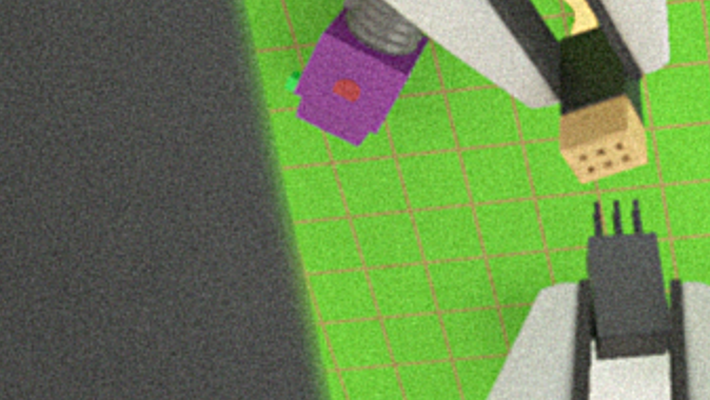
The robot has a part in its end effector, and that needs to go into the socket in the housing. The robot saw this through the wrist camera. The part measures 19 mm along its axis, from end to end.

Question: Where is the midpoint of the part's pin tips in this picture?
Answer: [615, 207]

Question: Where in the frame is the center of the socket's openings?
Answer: [604, 158]

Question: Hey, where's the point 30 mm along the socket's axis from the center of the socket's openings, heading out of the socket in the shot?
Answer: [614, 357]

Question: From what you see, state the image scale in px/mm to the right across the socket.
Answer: 7.5

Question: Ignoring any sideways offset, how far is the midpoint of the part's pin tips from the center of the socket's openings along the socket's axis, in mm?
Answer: 6.3 mm

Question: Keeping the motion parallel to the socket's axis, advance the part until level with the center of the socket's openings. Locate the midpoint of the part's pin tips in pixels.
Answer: [613, 171]

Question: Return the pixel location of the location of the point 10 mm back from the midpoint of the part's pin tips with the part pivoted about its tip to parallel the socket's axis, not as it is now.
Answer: [619, 269]

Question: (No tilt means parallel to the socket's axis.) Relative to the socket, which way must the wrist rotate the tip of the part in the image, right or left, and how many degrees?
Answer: Right, 4 degrees

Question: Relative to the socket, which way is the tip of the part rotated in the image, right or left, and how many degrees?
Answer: Left, 4 degrees

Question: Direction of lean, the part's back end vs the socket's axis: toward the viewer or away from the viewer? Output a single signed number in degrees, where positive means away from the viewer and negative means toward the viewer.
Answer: 8

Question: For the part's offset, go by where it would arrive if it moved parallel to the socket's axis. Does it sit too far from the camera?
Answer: Yes.

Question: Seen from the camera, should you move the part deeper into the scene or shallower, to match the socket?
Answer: Shallower

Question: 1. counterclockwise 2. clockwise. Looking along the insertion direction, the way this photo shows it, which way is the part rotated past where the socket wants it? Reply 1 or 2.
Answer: 2

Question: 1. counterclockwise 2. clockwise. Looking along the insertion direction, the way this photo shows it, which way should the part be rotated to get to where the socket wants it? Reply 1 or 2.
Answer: 1

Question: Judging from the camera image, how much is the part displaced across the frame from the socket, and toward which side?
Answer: 1.1 mm toward the right

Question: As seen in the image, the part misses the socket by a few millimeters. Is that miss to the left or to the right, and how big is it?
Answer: To the right, 1.1 mm
